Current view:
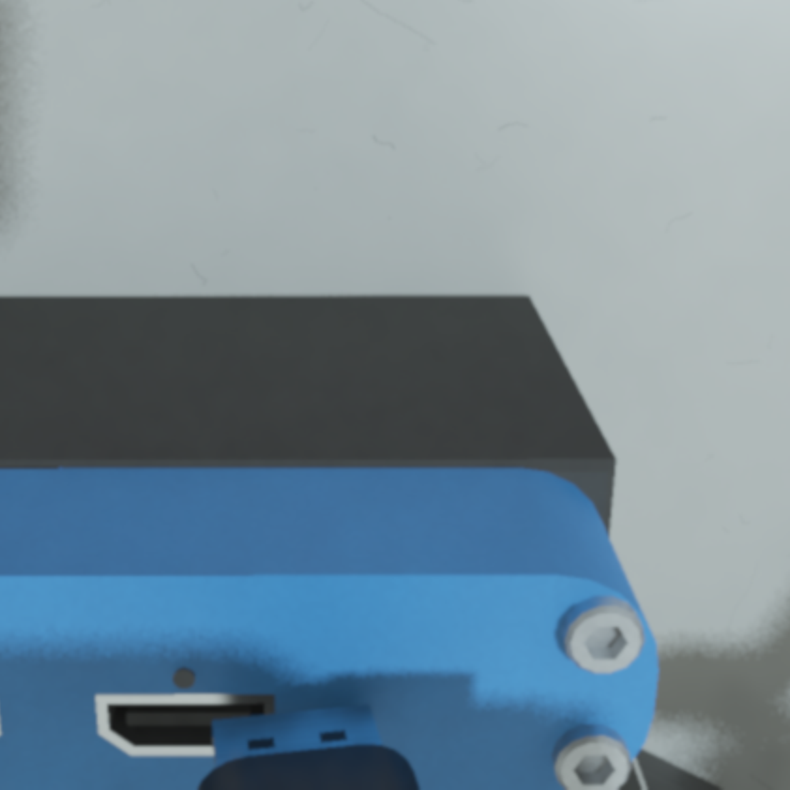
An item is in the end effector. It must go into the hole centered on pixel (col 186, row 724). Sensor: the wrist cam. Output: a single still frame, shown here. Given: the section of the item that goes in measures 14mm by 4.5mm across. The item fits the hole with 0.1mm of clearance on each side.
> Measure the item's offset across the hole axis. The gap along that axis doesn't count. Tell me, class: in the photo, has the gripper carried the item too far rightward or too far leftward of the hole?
It has carried it too far rightward.
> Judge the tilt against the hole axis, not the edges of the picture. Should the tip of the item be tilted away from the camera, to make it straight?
No
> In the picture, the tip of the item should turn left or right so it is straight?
right
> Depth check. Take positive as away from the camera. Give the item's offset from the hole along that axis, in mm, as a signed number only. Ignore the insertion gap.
-2.1
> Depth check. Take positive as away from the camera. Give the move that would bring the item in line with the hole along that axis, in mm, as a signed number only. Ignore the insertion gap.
+2.1
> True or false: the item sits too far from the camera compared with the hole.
False
